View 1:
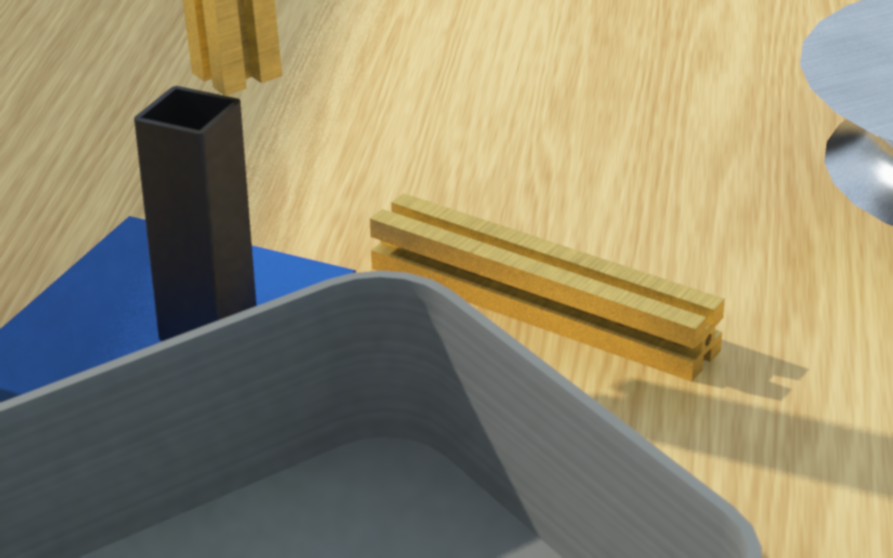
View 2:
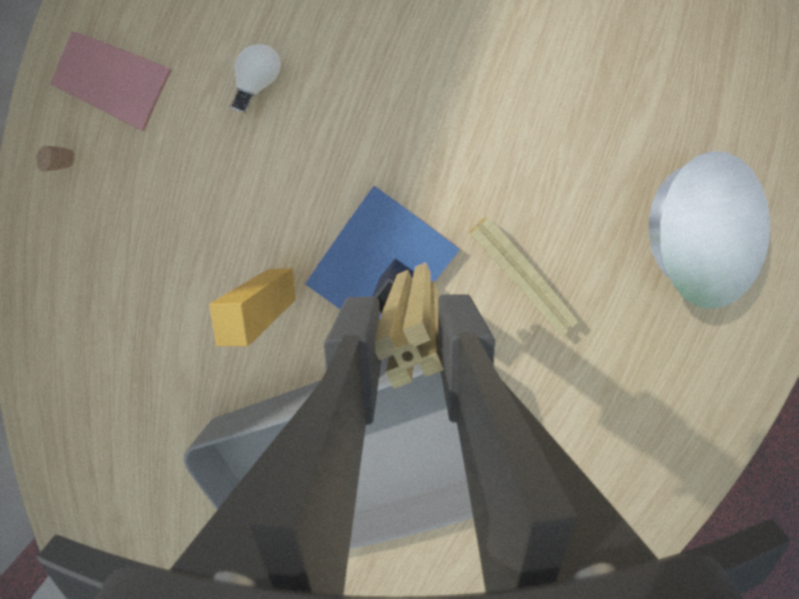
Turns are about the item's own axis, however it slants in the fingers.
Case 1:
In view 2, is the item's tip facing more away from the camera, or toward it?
Away
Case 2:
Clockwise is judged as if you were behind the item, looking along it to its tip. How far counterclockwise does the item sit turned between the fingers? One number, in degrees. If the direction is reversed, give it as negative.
22
